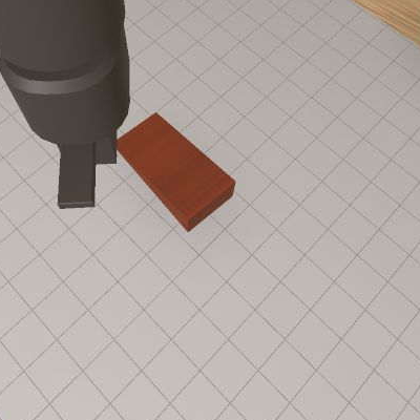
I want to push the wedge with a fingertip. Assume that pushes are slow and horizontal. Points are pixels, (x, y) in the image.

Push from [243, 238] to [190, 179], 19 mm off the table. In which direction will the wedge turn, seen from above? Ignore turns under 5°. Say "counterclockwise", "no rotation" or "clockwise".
no rotation
